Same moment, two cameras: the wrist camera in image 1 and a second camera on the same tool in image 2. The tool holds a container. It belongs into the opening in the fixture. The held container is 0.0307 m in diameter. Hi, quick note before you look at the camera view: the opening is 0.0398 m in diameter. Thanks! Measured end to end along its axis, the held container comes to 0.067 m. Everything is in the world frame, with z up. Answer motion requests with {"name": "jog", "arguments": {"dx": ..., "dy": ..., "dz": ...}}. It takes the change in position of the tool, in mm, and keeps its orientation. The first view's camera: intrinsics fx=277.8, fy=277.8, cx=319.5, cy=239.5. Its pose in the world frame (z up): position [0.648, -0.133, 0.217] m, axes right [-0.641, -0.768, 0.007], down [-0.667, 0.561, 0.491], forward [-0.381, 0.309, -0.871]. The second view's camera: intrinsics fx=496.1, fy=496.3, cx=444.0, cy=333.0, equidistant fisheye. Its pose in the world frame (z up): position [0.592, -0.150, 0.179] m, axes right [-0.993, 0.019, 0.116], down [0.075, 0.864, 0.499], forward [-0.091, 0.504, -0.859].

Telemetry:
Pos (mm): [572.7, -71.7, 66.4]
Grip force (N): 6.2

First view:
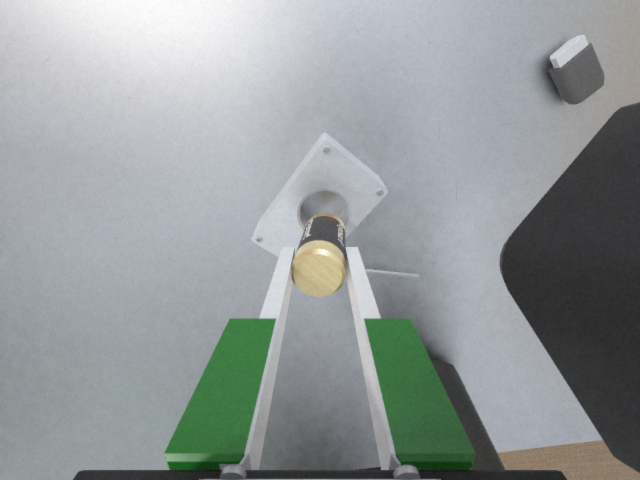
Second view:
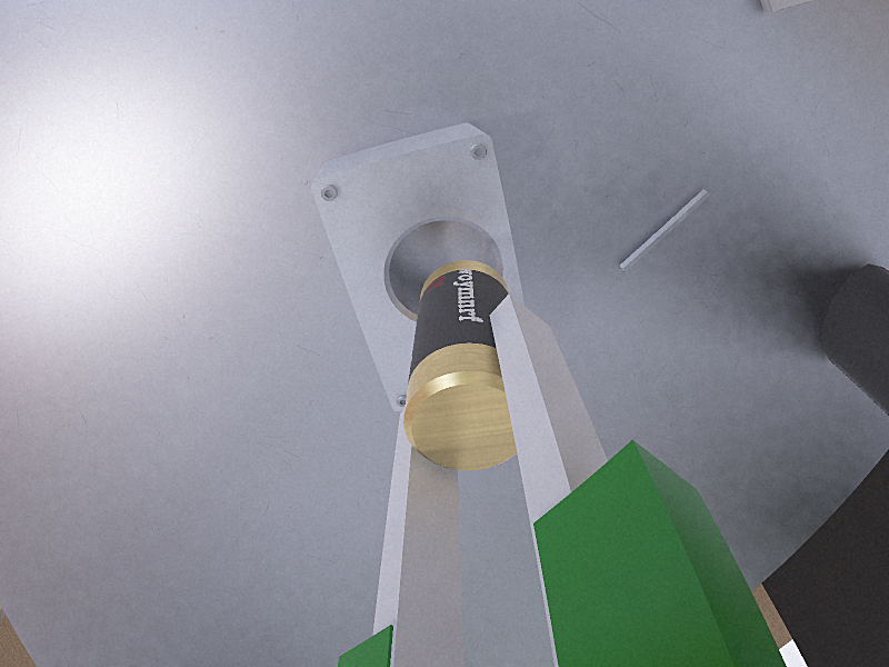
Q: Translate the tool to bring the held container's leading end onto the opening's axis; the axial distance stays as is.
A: {"name": "jog", "arguments": {"dx": 5.6, "dy": -4.0, "dz": 0.0}}
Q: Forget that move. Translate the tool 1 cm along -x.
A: {"name": "jog", "arguments": {"dx": -10.0, "dy": 0.0, "dz": 0.0}}
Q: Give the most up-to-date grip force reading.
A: 6.2 N
